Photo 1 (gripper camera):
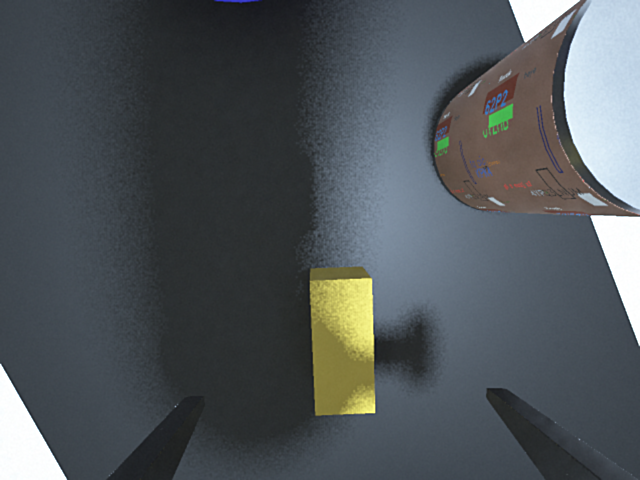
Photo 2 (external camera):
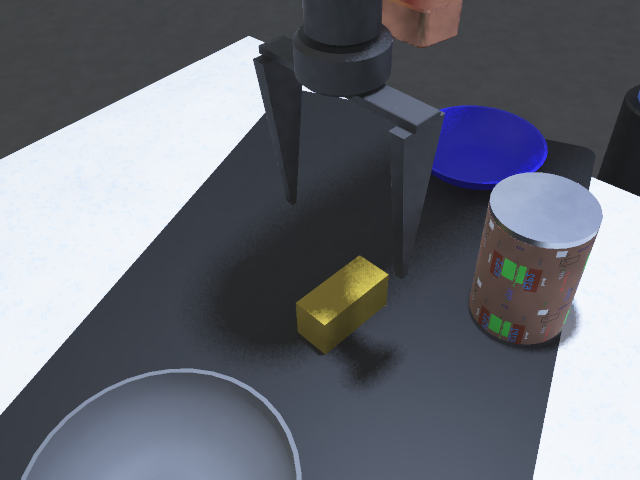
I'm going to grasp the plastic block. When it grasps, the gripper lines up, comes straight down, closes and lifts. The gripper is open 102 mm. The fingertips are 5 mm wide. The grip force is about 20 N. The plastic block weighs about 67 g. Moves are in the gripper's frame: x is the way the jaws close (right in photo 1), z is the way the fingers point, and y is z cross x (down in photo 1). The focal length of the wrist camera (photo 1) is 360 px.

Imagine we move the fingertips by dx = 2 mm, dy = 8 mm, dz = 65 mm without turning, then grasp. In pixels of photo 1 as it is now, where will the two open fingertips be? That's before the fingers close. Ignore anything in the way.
(245, 348) and (433, 344)

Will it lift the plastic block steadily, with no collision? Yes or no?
Yes
